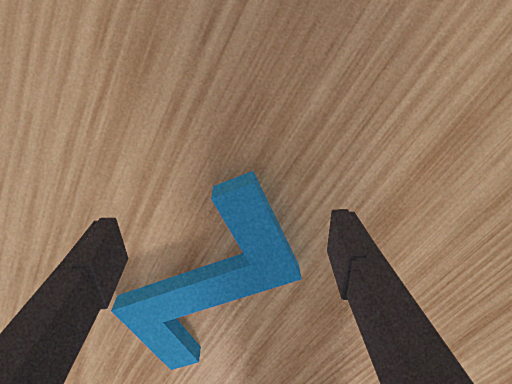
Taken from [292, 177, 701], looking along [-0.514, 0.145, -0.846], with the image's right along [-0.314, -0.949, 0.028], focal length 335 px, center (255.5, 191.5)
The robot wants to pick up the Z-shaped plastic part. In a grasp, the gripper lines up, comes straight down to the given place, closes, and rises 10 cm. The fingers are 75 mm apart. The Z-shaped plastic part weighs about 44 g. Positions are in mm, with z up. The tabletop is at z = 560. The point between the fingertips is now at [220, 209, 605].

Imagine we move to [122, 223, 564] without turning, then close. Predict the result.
The fingers miss it, and close on air.

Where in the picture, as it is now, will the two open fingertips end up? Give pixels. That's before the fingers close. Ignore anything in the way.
[205, 315] and [326, 311]
